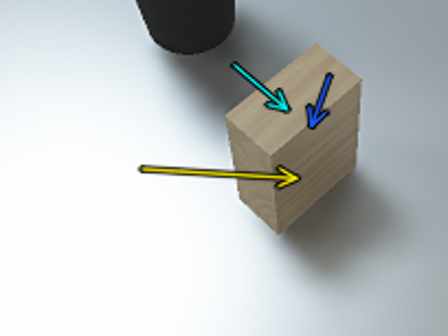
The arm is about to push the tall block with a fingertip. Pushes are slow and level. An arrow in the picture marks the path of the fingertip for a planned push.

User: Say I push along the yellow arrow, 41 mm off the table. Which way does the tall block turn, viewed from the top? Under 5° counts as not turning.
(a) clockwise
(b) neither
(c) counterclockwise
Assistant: c
